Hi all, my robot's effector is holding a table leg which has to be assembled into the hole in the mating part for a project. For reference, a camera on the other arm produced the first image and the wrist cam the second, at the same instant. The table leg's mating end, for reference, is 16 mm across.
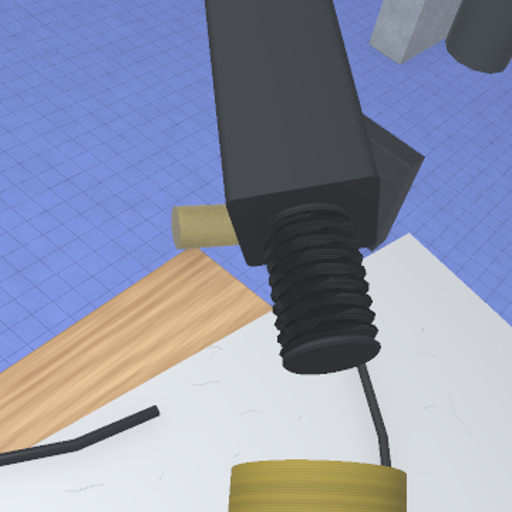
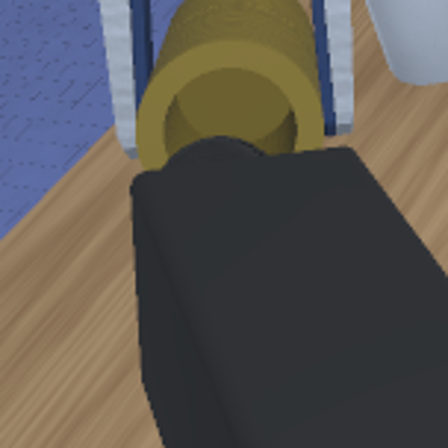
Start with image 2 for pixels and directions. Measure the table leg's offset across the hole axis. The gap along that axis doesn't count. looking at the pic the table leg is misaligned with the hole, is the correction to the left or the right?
to the right

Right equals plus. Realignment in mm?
0.8 mm

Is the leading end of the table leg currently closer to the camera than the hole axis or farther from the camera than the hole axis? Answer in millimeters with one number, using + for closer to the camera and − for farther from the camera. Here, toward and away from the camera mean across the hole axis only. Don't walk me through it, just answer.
-3.0

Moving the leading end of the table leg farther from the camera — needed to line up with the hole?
no

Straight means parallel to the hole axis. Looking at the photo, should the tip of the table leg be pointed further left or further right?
It should be pointed further right.

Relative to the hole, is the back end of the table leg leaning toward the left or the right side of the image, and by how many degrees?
Toward the right side, 11 degrees

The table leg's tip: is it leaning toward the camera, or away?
away
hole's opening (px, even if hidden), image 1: (318, 472)
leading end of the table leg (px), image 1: (332, 359)
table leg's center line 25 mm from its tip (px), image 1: (306, 217)
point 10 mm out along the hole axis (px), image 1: (321, 403)
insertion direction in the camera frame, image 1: [-0.03, 0.94, -0.33]
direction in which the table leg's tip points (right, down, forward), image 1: [0.17, 0.93, -0.34]
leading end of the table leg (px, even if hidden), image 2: (215, 197)
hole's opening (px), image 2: (230, 132)
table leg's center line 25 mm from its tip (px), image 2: (254, 272)
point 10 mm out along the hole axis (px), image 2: (227, 154)
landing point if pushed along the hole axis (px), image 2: (221, 153)
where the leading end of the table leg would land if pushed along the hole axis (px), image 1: (328, 475)

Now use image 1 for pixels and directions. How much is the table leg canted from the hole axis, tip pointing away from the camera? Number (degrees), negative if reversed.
-1
